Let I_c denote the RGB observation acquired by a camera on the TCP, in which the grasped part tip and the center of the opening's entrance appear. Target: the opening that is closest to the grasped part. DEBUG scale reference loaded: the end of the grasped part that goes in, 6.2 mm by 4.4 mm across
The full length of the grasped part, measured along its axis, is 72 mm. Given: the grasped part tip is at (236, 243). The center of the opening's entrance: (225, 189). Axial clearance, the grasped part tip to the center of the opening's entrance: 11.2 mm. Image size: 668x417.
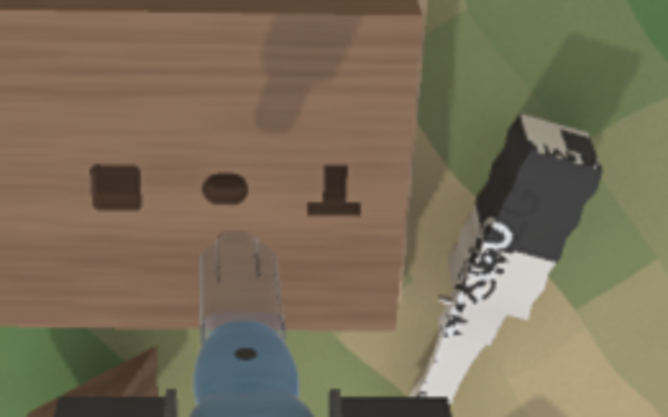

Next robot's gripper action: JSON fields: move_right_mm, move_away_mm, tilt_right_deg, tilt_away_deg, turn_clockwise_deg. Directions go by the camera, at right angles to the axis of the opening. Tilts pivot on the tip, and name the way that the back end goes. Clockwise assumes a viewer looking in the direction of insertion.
{"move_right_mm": -2.0, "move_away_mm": -3.5, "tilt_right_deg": -3, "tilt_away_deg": 0, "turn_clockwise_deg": 1}
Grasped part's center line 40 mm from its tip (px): (246, 391)
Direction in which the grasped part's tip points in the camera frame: [-0.04, -0.59, 0.81]
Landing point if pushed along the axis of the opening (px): (237, 211)
